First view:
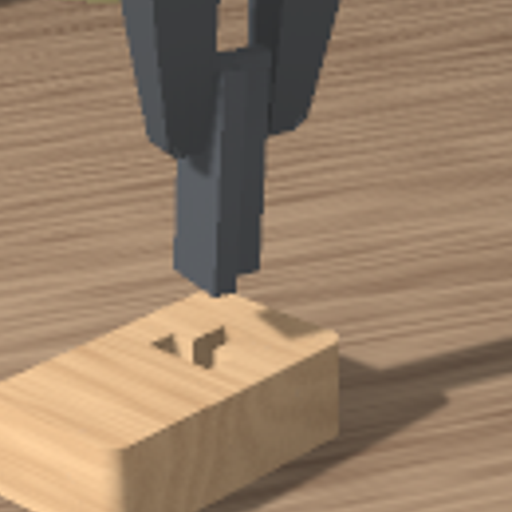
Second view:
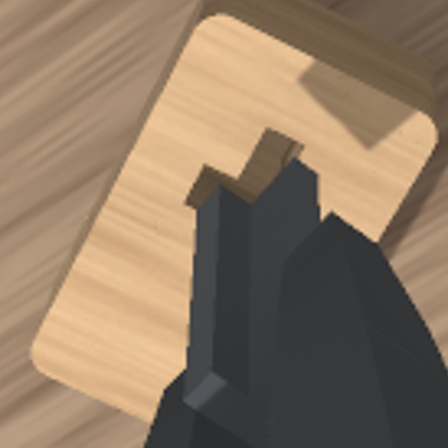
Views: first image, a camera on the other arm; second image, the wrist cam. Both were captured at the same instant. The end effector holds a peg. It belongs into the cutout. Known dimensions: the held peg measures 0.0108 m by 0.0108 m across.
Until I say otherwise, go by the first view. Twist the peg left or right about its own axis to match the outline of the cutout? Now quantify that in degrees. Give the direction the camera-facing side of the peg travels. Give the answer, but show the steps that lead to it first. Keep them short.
Across its tip, its midline runs from (193, 283) to (253, 266)
Matched to the cutout, that would run from (198, 286) to (248, 264)
So it's rolled about 12° left
Final answer: Right, 12 degrees
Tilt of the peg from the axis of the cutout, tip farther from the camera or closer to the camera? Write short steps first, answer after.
Tip at (223, 275)
30 mm back along its center line: (232, 84)
If it were straight, that would be at (220, 80)
The difference has a component of 3.7 px closer to the camera
At about 2.37 px/mm, that's 3.7 / 2.37 = 1.6 mm
Its rear end leans asin(1.6 / 30) = 3° that way, so its tip points farther from the camera
Final answer: Farther
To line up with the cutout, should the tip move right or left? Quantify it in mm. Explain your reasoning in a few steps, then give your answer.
Tip at (223, 275), cutout at (207, 343)
Gap along the axis ≈ 10.0 mm
Pushed straight in, it lands at (225, 337)
Its miss has a component of 18.0 px right
Scale that way ≈ 6.75 px/mm
Offset = 18.0 / 6.75 = 2.7 mm
Final answer: Left, 2.7 mm
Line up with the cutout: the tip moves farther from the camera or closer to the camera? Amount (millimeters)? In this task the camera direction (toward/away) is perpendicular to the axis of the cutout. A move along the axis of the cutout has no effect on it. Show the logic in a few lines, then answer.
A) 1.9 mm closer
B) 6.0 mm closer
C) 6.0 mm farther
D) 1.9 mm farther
The first view: tip at (223, 275), cutout at (207, 343)
The second view: tip at (272, 202), cutout at (259, 182)
Let g be the gap along the axis, d the offset away from the first view's camera, and s the offset to the right in the first view
s ≈ 2.7 mm
In the first view it looks 9.8 mm out along the axis: 0.9 g + 0.43 d = 9.8
In the second view it looks 1.7 mm out along the axis: 0.43 g - 0.81 d - 0.4 s = 1.7
Solving: g = 10.0 mm, d = 1.9 mm
Final answer: A
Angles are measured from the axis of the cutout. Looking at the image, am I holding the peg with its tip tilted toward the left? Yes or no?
Yes
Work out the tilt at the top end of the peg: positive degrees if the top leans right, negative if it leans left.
+3°
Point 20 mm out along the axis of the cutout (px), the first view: (204, 217)
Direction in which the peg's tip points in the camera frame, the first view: [-0.02, 0.88, 0.47]
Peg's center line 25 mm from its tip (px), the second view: (272, 334)
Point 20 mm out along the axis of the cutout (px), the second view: (244, 271)
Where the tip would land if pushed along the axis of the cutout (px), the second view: (278, 160)
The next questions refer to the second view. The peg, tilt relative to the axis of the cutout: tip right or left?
Left
